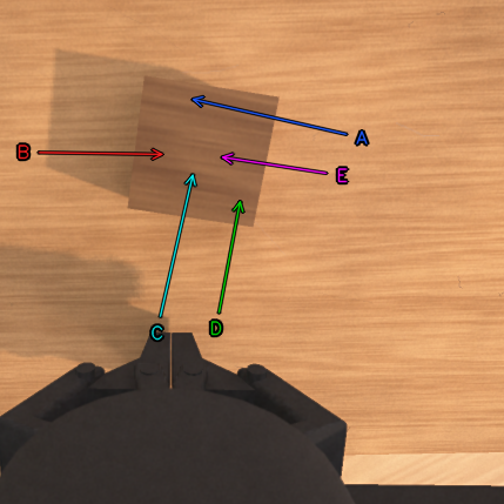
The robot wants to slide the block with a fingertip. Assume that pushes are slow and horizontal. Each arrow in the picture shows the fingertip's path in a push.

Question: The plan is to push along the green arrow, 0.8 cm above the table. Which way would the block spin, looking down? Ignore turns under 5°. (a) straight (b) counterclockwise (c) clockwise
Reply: b
